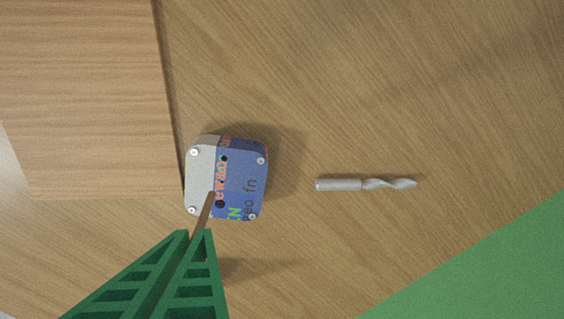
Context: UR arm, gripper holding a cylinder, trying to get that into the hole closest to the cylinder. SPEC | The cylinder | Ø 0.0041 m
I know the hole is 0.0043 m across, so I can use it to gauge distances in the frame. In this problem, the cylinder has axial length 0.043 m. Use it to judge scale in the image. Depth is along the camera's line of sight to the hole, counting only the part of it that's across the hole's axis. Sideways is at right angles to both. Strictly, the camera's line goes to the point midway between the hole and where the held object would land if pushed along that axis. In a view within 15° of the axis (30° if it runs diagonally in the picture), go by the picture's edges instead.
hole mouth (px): (224, 158)
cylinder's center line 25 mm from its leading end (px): (201, 224)
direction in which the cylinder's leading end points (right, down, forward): [-0.04, -0.41, 0.91]
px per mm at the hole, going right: 1.6
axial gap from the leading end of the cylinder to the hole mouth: 44.1 mm
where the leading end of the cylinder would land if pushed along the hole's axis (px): (224, 158)
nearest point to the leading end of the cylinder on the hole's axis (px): (211, 193)
